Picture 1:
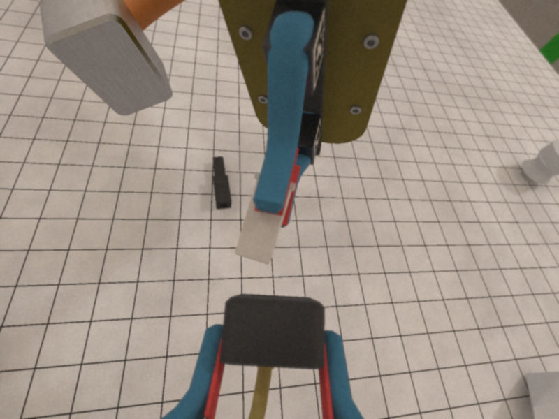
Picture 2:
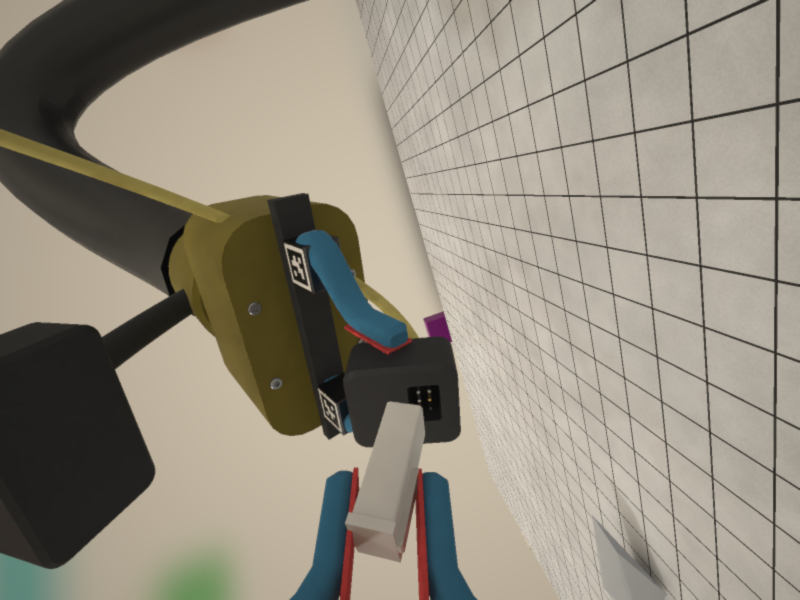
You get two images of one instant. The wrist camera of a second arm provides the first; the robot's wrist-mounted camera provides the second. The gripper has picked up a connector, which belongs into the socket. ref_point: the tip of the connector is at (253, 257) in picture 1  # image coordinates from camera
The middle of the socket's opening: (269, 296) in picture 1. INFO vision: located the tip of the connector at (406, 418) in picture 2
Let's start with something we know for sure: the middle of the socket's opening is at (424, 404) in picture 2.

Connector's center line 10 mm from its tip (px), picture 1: (261, 229)
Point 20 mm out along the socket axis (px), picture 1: (273, 238)
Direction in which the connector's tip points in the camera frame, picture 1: [-0.28, 0.96, -0.01]
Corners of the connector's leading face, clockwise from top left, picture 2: (387, 400), (422, 405), (425, 434), (392, 429)
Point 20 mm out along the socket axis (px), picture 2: (428, 460)
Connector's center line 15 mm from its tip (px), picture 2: (391, 477)
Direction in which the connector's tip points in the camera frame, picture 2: [0.24, -0.62, 0.75]
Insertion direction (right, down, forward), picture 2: [0.01, -0.41, 0.91]
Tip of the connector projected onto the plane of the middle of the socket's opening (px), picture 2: (406, 386)
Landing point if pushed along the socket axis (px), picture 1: (250, 295)
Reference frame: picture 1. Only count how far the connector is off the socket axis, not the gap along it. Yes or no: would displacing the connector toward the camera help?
No
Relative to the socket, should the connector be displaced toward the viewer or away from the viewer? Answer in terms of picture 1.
Away from the viewer
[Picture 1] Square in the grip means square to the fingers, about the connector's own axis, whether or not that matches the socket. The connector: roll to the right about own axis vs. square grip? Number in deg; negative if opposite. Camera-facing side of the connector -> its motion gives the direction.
8
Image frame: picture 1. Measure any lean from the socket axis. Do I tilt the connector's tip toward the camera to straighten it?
Yes.
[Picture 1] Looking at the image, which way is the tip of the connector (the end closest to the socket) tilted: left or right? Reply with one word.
left
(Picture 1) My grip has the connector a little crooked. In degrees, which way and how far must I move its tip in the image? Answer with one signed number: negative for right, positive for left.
-13°
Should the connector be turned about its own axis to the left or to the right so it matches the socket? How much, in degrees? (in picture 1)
2° right
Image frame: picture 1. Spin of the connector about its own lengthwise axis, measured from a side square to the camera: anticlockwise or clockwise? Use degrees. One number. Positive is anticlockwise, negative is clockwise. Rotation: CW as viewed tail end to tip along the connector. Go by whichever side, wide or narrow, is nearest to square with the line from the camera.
-6
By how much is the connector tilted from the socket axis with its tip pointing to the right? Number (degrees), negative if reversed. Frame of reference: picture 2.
13
